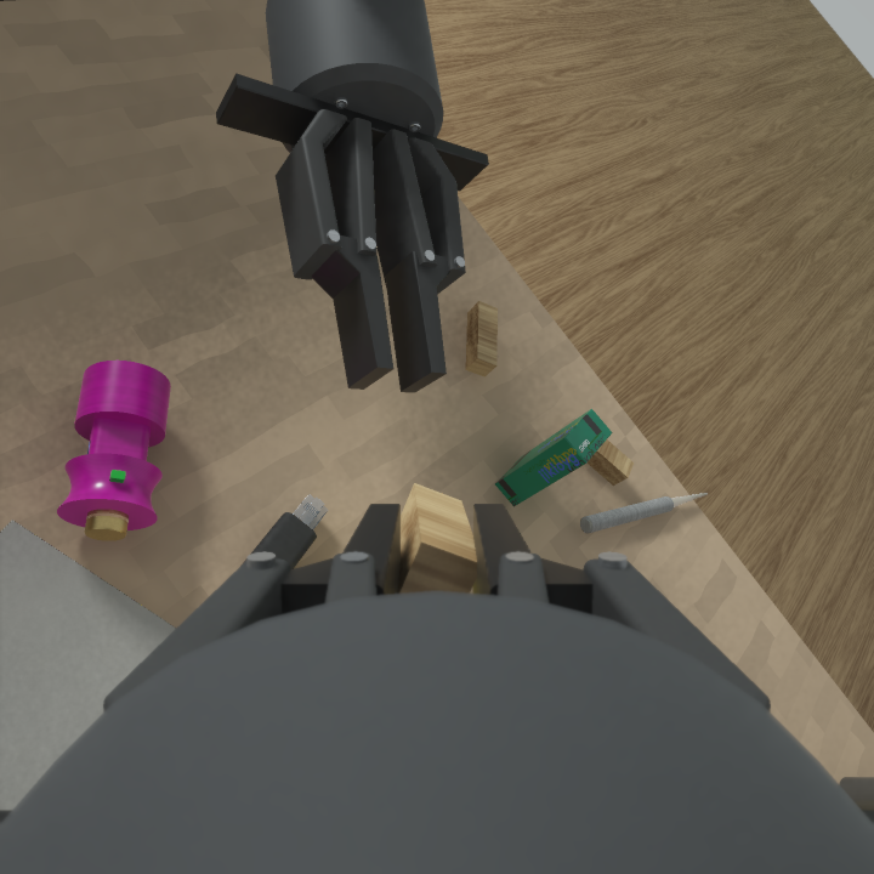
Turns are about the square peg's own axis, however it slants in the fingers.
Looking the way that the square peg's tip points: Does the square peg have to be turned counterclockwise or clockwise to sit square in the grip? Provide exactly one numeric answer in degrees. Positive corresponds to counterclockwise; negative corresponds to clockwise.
22.4
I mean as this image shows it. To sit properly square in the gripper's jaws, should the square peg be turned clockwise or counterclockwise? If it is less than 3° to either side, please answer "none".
Counterclockwise
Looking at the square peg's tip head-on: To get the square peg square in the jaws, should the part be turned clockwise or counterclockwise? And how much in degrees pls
Clockwise, 22.4°
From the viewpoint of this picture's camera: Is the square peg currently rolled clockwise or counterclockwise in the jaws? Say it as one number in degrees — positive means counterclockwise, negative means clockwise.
-22.4
